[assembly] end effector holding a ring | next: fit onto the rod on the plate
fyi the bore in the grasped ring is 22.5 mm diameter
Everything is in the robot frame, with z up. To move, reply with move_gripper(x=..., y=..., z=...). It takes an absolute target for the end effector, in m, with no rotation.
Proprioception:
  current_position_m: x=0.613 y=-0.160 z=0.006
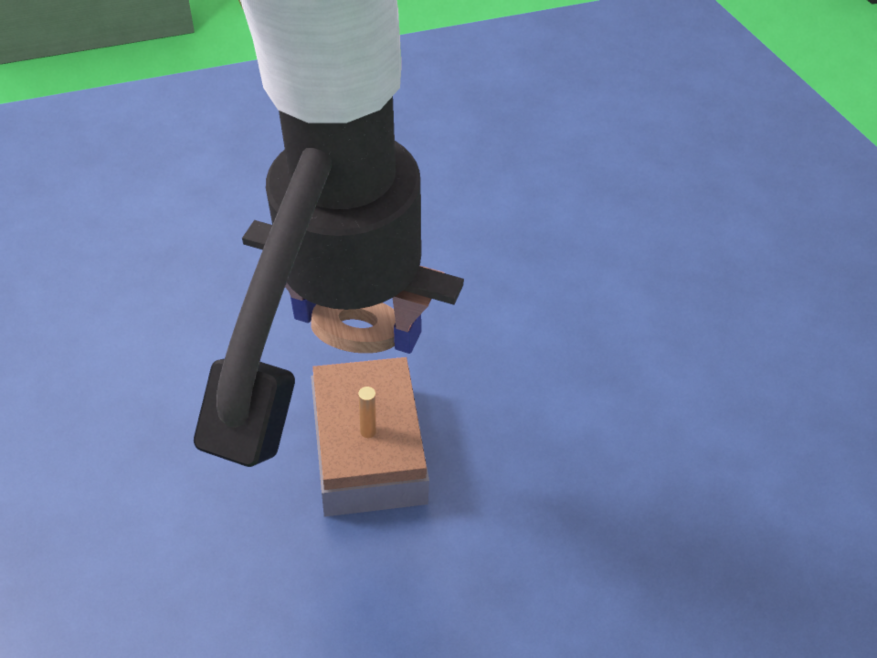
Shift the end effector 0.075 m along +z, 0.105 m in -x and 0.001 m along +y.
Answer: move_gripper(x=0.508, y=-0.159, z=0.081)
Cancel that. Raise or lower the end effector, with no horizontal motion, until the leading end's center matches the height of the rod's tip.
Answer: move_gripper(x=0.613, y=-0.160, z=-0.071)
